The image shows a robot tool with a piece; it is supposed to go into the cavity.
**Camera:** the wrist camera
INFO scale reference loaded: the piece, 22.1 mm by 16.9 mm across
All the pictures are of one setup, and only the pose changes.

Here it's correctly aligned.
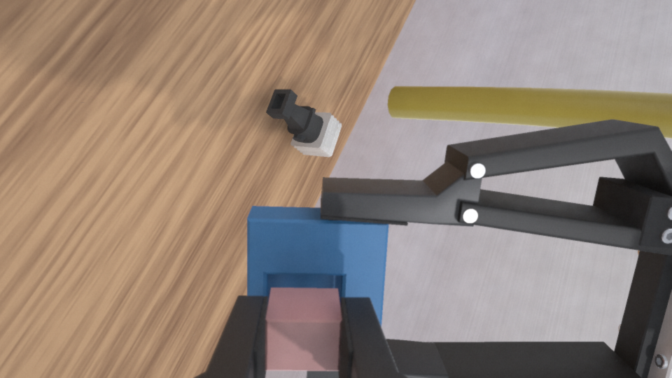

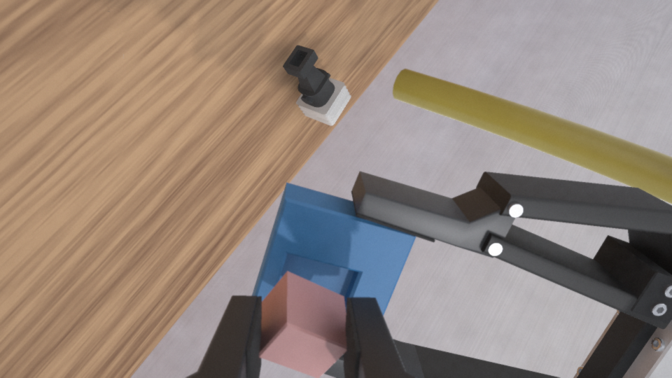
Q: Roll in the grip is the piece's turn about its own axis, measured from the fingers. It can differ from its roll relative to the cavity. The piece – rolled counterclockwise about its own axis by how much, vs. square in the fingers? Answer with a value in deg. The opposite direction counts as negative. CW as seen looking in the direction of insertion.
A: -32
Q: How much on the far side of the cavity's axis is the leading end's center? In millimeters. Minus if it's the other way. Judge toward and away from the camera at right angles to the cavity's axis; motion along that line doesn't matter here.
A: -2.6
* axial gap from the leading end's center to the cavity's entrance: 9.4 mm

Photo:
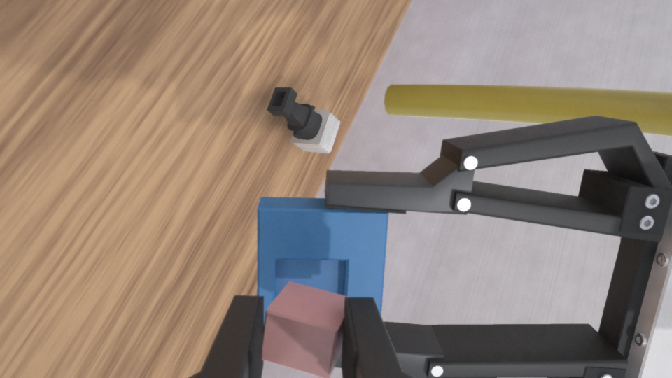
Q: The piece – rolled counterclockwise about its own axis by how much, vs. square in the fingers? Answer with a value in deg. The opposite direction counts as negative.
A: -7
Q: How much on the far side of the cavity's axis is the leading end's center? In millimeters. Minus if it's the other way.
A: 0.2
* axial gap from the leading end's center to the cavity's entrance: 18.0 mm

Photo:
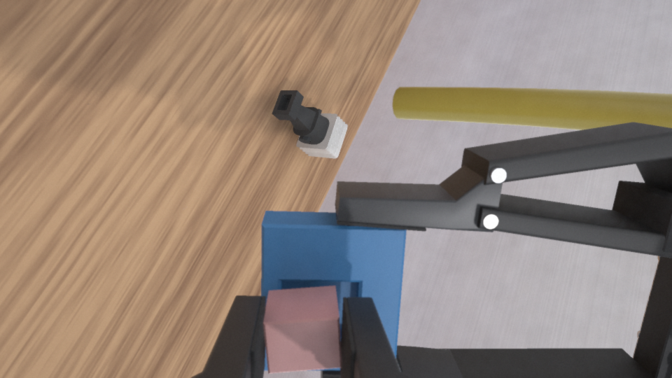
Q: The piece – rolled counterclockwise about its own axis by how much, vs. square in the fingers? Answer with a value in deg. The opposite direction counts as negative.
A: 6
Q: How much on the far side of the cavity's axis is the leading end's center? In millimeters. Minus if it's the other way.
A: -0.6
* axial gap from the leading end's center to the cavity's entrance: 0.2 mm
